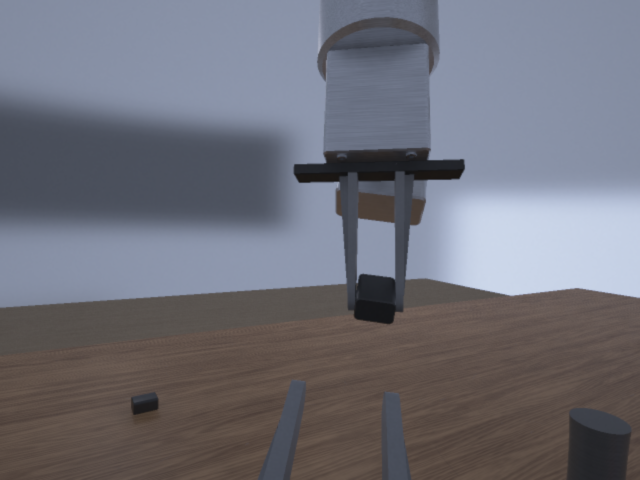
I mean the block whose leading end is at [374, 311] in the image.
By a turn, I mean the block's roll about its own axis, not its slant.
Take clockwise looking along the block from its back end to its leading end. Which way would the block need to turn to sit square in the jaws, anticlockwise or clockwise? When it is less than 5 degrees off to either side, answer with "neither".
clockwise

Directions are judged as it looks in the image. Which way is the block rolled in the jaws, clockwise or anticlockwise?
clockwise

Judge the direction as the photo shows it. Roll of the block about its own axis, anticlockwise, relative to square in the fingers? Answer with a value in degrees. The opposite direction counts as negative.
-7.0

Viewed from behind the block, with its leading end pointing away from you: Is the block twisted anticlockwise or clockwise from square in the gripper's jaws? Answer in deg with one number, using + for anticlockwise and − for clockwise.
7.0
